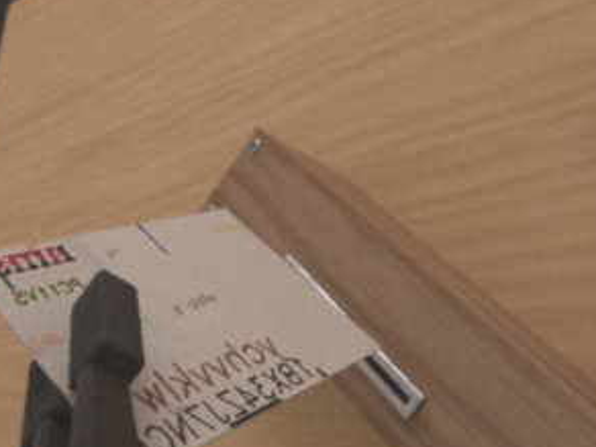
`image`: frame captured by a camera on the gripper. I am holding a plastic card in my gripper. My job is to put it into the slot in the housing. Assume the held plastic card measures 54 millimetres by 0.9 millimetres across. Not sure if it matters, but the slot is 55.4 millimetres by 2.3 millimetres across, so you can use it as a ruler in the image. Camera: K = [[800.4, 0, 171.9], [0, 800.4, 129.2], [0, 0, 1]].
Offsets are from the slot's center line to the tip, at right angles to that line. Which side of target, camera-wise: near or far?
Far.

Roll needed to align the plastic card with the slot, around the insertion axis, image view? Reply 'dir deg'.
ccw 3

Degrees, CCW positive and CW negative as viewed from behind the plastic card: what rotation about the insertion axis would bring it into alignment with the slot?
3°

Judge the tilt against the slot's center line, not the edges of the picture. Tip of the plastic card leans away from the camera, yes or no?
Yes

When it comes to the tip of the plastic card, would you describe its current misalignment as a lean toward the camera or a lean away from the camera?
Away

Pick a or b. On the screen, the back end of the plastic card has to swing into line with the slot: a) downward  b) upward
b

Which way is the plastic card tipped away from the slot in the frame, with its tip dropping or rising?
rising

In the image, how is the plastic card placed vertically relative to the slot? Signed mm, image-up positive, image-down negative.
+8.9 mm
